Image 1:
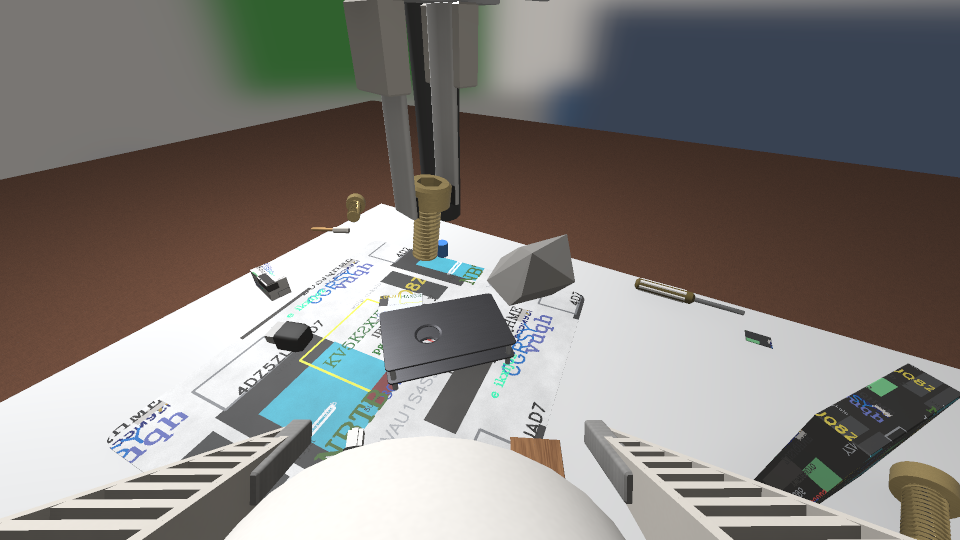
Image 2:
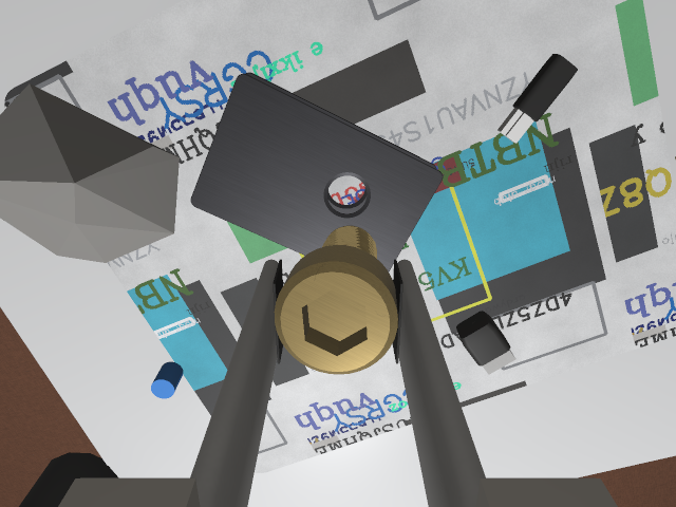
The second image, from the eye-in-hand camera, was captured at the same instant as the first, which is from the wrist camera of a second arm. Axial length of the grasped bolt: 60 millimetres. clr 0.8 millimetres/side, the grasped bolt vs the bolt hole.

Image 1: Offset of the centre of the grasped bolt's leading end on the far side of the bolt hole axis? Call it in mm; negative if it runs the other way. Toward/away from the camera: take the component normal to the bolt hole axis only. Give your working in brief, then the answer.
Image 1: tip at (425, 254), bolt hole at (428, 333)
Image 2: tip at (349, 250), bolt hole at (347, 195)
Let g be the gap along the axis, d the offset away from image 1's camera, and s the offset to the right in image 1
s ≈ 3.1 mm
In image 1 it looks 60.8 mm out along the axis: 0.71 g + 0.71 d = 60.8
In image 2 it looks -0.5 mm across the axis (right is positive): -0.61 d - 0.79 s = -0.5
Solving: g = 88.8 mm, d = -3.2 mm
Answer: -3.2

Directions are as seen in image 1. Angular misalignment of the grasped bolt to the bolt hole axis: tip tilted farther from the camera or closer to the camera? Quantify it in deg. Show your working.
If it were straight, the grasped bolt would be seen about 58° from end-on
It's seen about 57° from end-on
Its tail end leans 58 - 57 = 1° closer to the camera, so its tip points farther from the camera
Answer: Farther, 1 deg

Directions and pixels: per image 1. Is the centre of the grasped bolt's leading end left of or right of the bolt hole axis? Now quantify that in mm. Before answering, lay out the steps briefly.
Tip at (425, 254), bolt hole at (428, 333)
Gap along the axis ≈ 89.0 mm
Pushed straight in, it lands at (431, 335)
Its miss has a component of 3.4 px right
Scale that way ≈ 1.09 px/mm
Offset = 3.4 / 1.09 = 3.1 mm
Answer: Right, 3.1 mm
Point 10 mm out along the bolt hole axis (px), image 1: (427, 325)
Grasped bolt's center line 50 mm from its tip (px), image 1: (428, 195)
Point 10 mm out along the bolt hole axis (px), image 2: (347, 200)
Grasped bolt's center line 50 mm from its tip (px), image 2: (338, 306)
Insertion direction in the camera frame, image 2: [0.00, -0.39, 0.92]
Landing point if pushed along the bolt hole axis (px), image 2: (345, 187)

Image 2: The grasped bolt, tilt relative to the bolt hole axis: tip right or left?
Right

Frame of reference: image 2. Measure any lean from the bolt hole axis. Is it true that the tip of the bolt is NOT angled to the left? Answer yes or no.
yes
